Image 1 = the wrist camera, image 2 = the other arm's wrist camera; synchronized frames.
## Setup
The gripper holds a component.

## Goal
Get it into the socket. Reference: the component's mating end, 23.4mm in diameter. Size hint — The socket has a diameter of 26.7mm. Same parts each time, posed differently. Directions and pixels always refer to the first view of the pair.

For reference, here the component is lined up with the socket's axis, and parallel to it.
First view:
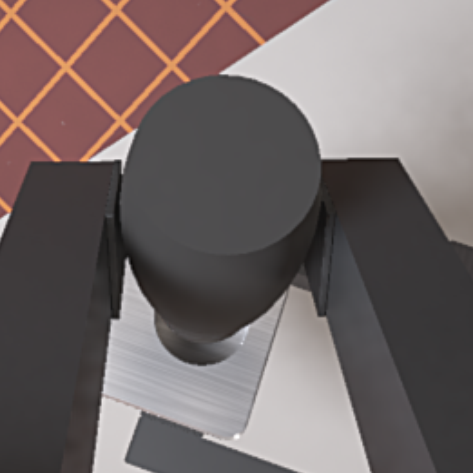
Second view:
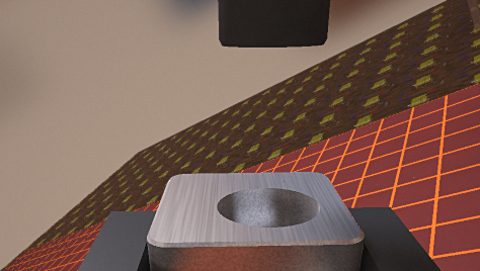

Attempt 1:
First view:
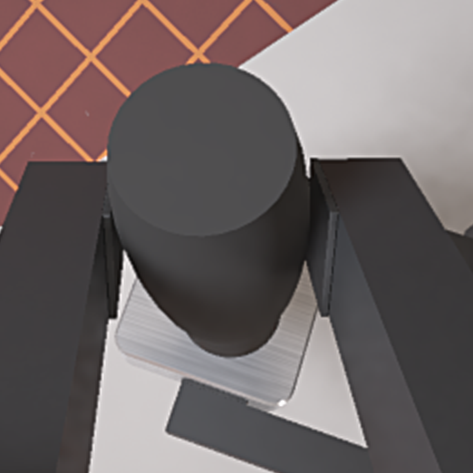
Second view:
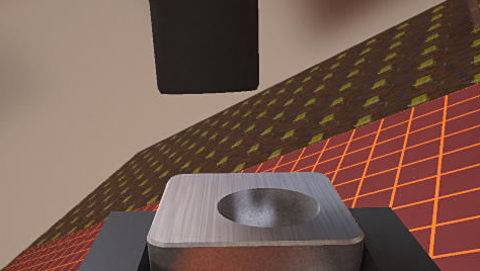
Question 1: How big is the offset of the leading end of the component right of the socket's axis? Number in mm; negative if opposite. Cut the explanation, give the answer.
-6
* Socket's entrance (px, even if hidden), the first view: (244, 281)
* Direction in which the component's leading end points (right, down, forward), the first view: [0.09, 0.35, 0.93]

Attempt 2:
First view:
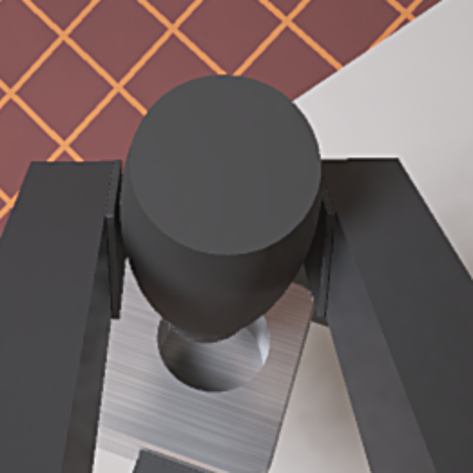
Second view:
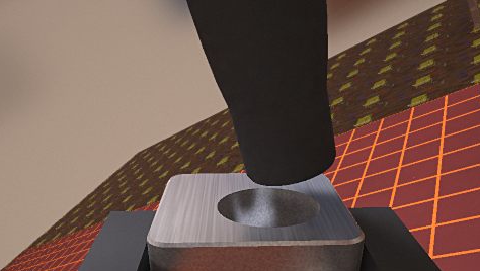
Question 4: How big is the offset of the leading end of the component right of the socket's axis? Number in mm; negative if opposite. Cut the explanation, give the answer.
-3
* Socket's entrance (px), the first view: (213, 337)
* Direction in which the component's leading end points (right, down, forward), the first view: [-0.01, 0.29, 0.96]
